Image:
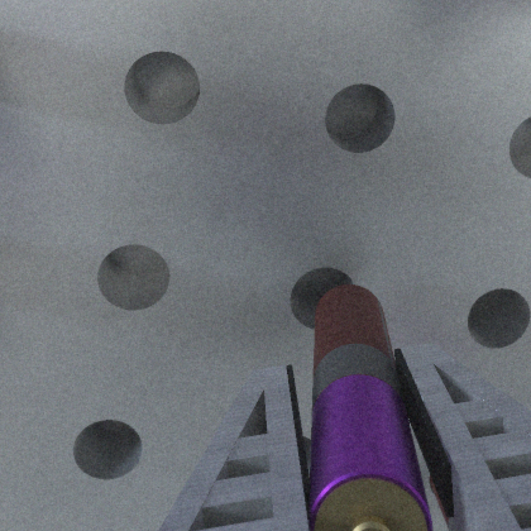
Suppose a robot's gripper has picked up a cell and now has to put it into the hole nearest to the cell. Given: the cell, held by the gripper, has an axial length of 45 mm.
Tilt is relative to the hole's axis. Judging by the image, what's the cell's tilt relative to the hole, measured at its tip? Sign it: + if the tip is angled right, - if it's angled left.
6°
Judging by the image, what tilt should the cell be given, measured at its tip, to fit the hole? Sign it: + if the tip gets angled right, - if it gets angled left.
-6°
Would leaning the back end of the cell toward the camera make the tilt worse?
Yes
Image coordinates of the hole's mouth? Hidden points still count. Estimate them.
(323, 299)
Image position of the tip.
(349, 317)
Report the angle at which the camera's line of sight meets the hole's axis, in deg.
30°
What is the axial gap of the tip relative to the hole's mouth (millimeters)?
6 mm
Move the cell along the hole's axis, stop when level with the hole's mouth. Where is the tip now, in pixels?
(342, 296)
